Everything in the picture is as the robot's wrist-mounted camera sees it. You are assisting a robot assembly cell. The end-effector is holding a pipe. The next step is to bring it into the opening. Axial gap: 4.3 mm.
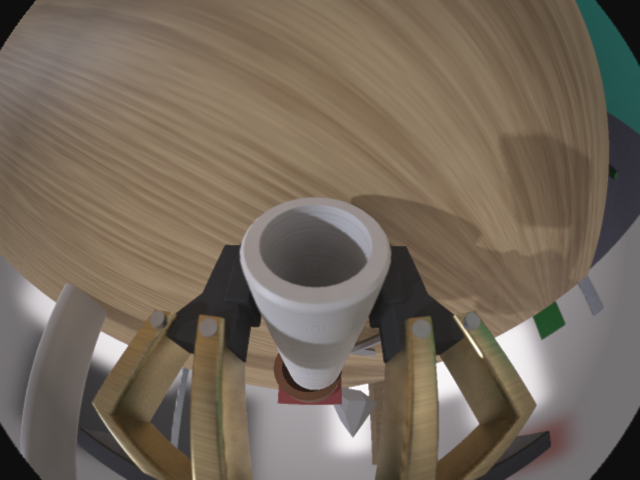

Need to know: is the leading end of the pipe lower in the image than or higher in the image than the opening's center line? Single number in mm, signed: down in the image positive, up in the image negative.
-0.8
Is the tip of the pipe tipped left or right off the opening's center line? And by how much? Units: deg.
2 degrees left
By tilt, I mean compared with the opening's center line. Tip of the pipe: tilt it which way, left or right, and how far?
2° to the right
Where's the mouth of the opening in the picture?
(307,367)
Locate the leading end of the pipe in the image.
(314,365)
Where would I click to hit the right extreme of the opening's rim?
(333,367)
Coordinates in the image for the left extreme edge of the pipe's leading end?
(288,364)
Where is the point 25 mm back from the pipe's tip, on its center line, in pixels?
(314,355)
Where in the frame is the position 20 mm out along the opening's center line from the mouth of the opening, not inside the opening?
(305,360)
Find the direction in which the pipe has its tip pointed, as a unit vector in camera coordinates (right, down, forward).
[0.00, 0.71, 0.70]
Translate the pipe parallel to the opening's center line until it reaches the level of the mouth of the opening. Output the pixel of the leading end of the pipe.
(315,366)
